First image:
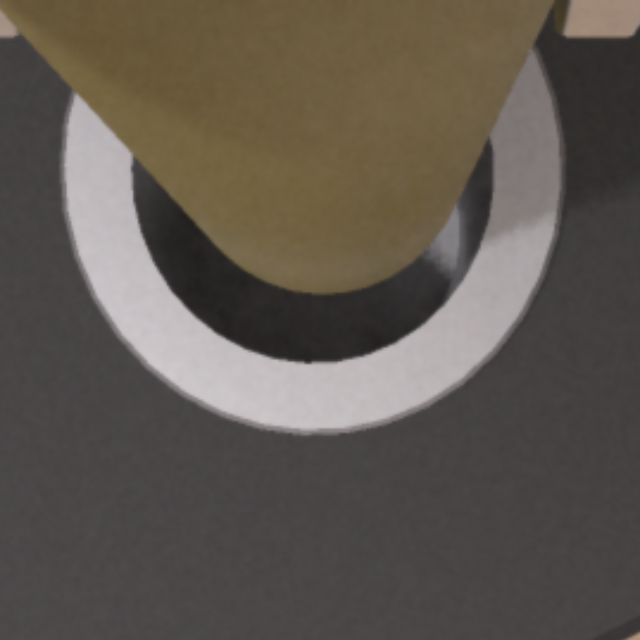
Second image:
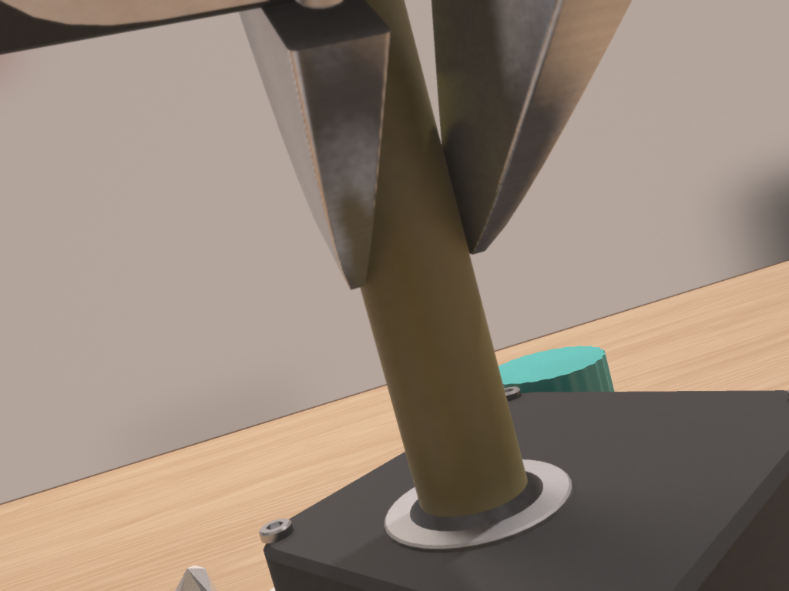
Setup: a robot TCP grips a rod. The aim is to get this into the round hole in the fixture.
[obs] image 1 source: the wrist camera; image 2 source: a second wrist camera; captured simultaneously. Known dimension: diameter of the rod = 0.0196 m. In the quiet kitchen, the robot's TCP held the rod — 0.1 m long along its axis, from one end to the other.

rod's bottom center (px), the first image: (322, 140)
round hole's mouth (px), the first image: (312, 177)
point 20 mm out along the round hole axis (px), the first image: (301, 124)
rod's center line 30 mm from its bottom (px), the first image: (306, 30)
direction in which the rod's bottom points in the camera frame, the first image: [0.00, -0.20, 0.98]
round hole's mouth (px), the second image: (475, 497)
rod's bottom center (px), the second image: (473, 490)
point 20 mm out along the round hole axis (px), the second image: (447, 393)
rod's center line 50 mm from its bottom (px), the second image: (400, 217)
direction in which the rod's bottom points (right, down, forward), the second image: [0.26, 0.96, 0.11]
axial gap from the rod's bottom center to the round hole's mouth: 2.3 mm
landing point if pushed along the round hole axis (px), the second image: (476, 502)
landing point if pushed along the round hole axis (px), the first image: (323, 146)
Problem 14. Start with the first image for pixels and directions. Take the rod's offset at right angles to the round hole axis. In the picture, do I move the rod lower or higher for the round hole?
Move it lower in the picture.
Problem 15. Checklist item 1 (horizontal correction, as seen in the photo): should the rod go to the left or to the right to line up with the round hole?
Left
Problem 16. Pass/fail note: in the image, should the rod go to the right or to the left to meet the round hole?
To the left
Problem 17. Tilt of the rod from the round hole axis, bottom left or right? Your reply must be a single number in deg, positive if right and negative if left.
0
